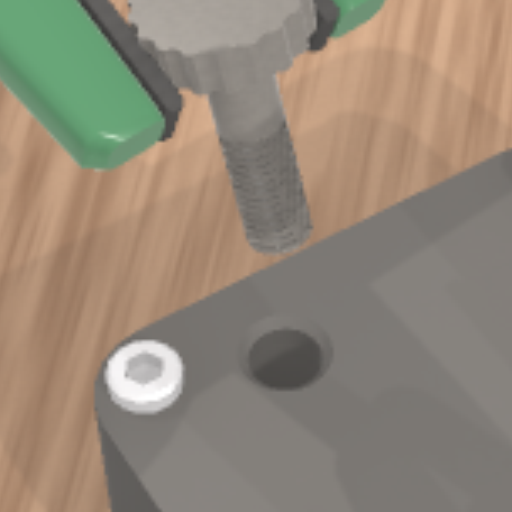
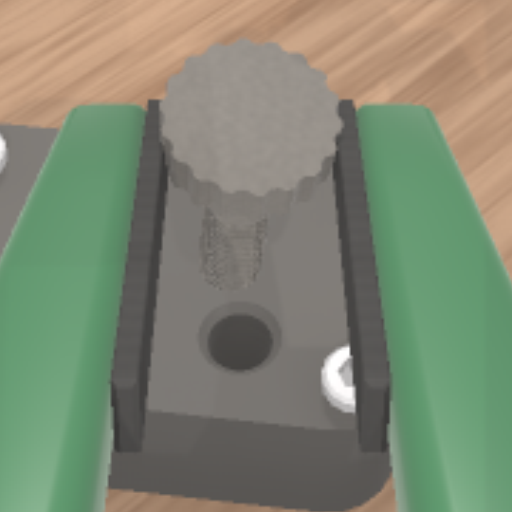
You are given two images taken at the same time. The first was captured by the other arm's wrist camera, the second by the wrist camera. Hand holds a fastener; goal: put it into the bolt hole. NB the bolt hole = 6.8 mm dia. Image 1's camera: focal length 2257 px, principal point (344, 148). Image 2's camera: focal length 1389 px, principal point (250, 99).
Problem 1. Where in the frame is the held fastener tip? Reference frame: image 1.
(279, 231)
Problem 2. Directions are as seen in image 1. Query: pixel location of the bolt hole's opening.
(285, 352)
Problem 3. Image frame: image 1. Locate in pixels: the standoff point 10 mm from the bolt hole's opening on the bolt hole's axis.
(281, 283)
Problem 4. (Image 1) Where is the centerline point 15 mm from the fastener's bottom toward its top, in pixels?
(246, 105)
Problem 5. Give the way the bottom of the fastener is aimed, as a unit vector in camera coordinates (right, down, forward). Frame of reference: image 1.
[0.16, 0.71, 0.69]
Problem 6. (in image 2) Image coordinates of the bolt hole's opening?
(240, 337)
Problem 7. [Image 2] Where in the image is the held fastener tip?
(229, 264)
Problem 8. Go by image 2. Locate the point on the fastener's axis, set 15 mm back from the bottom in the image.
(240, 188)
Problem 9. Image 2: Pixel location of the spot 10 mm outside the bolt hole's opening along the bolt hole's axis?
(239, 284)
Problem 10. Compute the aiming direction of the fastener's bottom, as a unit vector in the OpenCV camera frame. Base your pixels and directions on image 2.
[-0.08, 0.53, 0.84]
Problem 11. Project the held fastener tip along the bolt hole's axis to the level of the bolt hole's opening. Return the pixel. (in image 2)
(231, 347)
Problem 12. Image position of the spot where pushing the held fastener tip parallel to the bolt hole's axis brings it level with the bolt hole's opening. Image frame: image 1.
(284, 339)
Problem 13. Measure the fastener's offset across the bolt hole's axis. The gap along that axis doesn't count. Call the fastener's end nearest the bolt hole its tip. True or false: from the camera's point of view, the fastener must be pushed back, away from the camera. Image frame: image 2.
True
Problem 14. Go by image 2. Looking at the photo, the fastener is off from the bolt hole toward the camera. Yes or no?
Yes
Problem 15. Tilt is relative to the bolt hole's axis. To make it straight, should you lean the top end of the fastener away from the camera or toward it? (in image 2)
away
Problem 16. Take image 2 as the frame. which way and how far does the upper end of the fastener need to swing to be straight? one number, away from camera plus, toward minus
+8°
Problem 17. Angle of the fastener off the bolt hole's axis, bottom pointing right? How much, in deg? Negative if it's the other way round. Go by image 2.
-4
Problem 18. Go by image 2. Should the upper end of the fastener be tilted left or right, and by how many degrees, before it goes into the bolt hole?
Left, 4 degrees
